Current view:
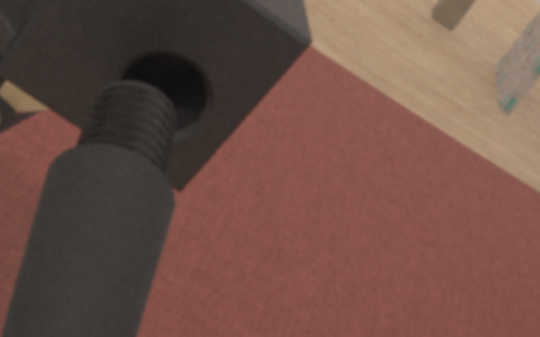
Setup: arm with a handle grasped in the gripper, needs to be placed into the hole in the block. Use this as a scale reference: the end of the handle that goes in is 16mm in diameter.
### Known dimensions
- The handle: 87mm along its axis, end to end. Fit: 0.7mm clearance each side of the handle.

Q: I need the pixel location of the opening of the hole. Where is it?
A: [162, 97]

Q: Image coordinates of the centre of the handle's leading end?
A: [134, 113]

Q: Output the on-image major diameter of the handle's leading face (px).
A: 80 px

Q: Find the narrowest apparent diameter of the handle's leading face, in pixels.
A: 61 px

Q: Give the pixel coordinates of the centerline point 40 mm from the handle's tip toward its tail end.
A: [84, 280]

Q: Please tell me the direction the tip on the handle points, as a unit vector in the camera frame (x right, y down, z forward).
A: [0.00, -0.47, 0.88]

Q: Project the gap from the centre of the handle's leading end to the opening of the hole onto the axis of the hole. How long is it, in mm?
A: 11.6 mm

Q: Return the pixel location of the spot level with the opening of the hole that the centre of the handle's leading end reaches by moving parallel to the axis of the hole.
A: [140, 84]

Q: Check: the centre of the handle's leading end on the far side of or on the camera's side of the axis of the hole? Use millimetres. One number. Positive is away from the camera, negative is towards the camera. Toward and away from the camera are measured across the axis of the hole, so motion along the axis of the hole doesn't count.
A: -1.9

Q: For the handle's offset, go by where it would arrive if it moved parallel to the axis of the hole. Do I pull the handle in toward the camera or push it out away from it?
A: Push it out away from the camera, 1.9 mm.

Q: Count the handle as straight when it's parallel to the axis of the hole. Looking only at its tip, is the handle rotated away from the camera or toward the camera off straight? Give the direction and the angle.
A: Toward the camera, 10°

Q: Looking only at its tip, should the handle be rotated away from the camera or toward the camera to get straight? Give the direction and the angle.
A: Away from the camera, 10°

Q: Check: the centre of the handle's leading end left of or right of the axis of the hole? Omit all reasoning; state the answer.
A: Left
